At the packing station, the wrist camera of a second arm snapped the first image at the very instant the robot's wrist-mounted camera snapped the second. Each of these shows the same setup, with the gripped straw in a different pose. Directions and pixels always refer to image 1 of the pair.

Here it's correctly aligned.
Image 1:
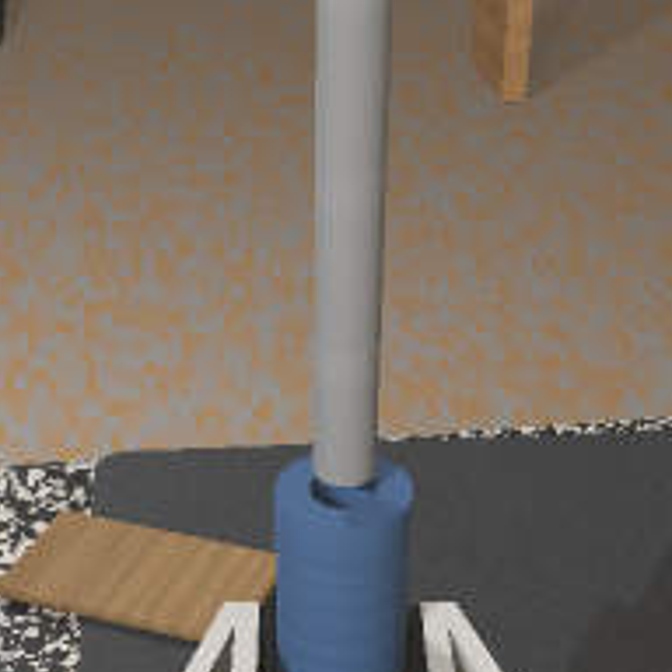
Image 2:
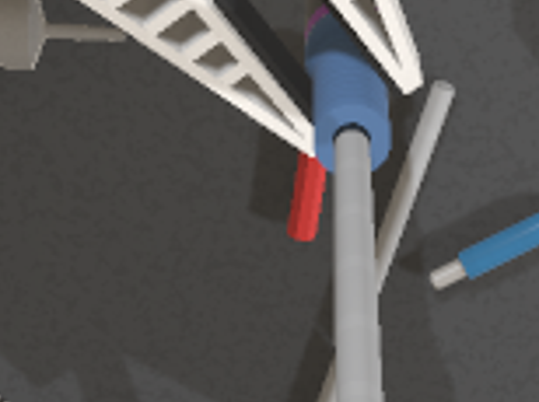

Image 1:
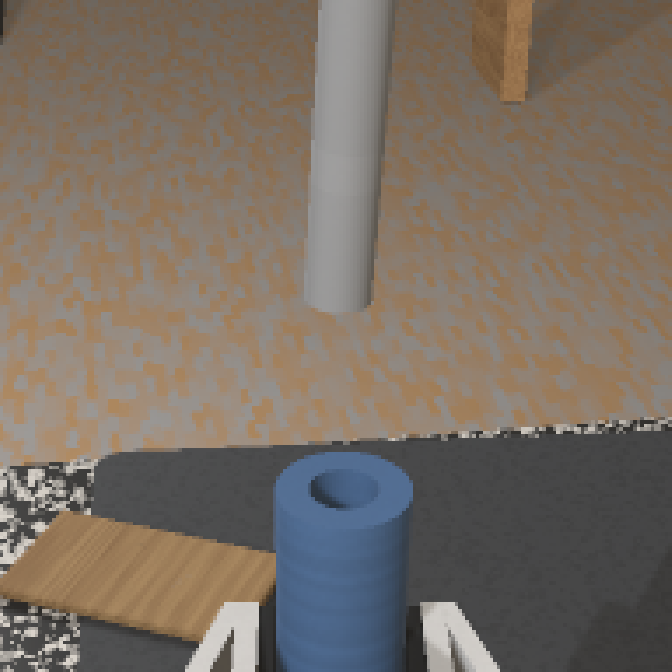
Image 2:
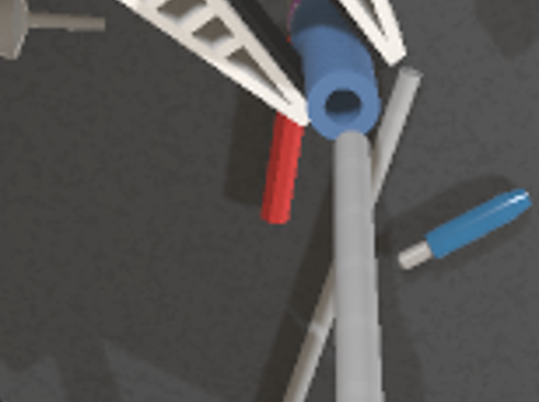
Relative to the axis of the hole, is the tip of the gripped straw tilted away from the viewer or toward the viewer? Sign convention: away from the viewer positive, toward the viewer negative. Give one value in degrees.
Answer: 1

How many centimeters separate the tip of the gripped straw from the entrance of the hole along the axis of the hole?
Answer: 2.21 cm
